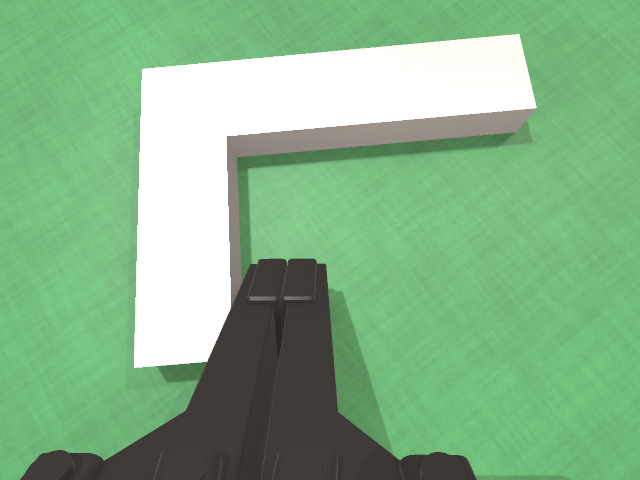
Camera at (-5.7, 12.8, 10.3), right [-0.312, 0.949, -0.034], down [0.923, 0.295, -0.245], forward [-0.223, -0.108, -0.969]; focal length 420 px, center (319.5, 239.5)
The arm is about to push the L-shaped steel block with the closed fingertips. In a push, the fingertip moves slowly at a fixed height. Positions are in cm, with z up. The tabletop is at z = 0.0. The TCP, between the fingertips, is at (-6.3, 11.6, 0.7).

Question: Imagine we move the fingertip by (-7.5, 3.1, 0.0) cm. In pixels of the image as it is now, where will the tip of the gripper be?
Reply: (498, 60)

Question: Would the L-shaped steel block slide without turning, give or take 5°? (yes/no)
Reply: no
